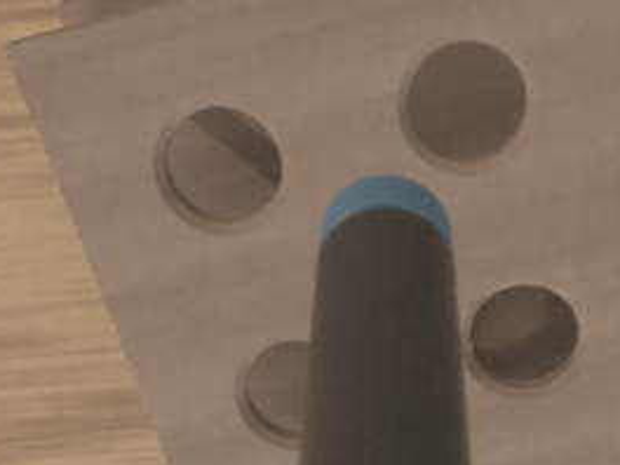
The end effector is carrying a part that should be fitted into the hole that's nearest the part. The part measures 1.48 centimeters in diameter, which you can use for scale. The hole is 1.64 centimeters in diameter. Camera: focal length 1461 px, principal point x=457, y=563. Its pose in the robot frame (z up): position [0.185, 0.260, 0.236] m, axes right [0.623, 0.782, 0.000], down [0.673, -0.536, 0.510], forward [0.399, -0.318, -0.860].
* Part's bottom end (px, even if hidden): x=386, y=234
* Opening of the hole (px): x=467, y=106
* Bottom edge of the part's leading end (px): x=387, y=286
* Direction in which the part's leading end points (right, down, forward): [-0.04, -0.60, 0.80]
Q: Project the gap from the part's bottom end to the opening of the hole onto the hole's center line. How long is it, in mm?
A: Unclear from nearly end-on: about 37 to 59 mm. A look from the side would settle it.
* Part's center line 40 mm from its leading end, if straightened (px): x=367, y=376
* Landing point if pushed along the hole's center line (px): x=398, y=138
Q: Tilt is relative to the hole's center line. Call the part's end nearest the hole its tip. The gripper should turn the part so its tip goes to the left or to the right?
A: So the tip goes to the right.
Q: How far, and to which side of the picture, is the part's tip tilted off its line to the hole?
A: 2° to the left
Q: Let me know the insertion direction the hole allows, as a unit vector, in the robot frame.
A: [0.00, 0.00, -1.00]
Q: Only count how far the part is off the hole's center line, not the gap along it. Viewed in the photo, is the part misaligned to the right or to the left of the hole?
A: Left
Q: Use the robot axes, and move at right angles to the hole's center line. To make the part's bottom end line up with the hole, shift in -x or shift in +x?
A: +x
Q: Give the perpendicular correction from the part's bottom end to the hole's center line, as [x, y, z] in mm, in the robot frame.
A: [2.4, 10.1, 0.0]
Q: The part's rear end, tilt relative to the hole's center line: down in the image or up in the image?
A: Down
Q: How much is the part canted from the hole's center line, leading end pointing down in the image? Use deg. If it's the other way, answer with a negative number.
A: -6
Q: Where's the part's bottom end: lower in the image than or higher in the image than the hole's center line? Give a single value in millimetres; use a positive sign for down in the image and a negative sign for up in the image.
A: 4
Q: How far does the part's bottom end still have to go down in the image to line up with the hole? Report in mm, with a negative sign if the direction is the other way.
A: -4
